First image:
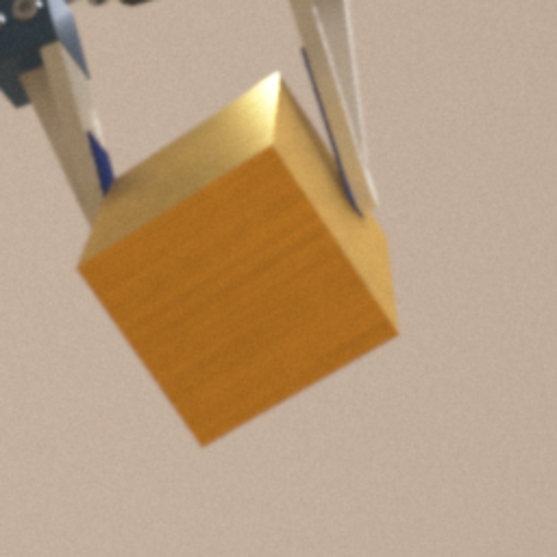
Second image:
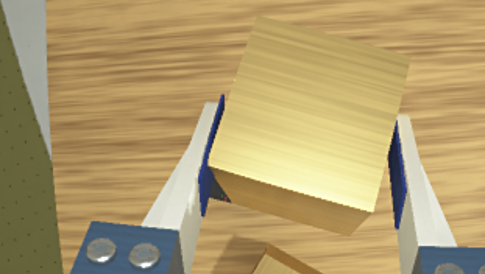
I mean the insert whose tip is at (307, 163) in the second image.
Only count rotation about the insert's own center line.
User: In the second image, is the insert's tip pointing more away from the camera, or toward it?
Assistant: away
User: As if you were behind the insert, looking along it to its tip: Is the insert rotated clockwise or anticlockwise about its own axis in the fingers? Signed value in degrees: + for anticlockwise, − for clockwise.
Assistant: -12
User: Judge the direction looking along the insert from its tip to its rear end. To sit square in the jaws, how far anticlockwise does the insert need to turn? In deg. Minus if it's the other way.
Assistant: -12
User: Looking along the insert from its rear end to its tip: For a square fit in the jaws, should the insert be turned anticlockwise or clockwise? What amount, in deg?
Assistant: anticlockwise, 12 degrees
